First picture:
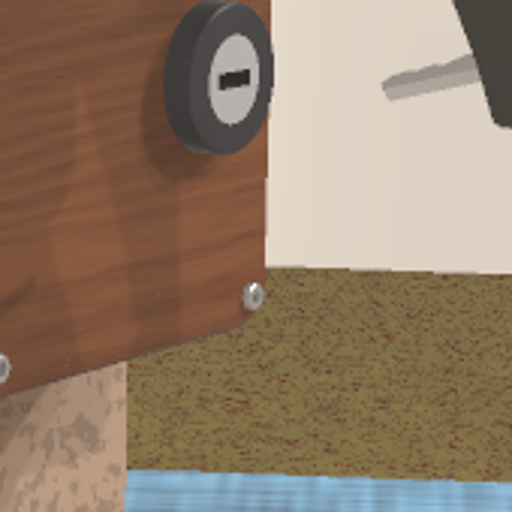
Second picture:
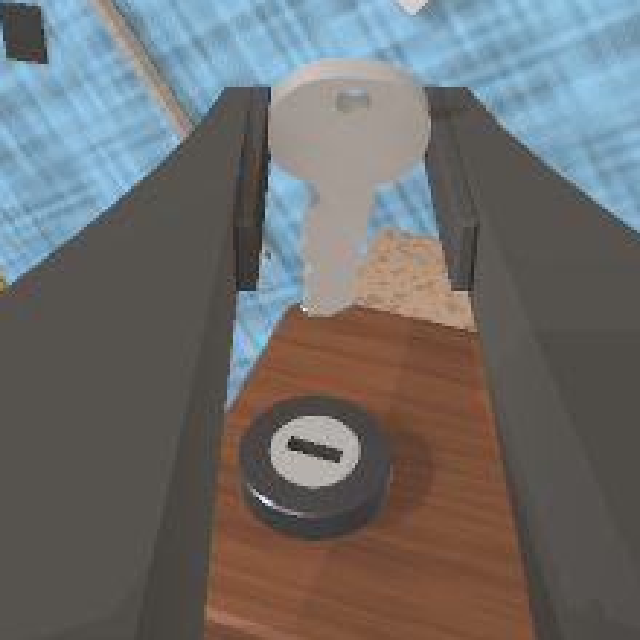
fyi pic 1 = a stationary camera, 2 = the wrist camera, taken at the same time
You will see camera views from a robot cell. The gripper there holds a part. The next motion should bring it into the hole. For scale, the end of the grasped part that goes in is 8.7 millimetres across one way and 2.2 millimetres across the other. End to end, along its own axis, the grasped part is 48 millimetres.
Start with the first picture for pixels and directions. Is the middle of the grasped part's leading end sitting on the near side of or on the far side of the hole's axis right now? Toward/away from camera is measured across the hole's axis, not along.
Near side
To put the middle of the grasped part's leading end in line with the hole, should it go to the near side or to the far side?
Far side
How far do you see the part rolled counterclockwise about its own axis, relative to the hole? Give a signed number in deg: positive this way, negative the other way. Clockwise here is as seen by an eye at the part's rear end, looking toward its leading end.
19
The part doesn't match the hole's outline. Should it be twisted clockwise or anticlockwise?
clockwise
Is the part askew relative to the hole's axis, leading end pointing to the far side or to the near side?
Far side
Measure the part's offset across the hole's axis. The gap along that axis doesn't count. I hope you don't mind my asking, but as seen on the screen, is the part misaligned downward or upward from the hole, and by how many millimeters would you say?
Upward, 2.0 mm
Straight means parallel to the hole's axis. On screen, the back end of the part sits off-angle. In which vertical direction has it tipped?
Up
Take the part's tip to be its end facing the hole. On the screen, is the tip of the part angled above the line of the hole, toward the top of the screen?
No
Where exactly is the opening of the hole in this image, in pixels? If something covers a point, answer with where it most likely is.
[234, 79]
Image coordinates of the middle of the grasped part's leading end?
[388, 86]
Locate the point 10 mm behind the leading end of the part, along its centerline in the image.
[433, 76]
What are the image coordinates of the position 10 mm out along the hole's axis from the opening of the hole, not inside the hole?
[284, 85]
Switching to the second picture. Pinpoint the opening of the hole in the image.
[314, 449]
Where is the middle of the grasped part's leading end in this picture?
[319, 309]
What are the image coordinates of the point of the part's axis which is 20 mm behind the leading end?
[332, 224]
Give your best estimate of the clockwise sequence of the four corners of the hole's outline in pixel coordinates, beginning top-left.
[291, 436], [344, 450], [339, 463], [285, 448]
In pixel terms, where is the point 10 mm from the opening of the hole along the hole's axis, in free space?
[314, 403]
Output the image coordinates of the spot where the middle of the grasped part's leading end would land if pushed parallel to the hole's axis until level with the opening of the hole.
[319, 462]
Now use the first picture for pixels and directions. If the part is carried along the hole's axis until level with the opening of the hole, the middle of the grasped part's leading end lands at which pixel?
[229, 67]
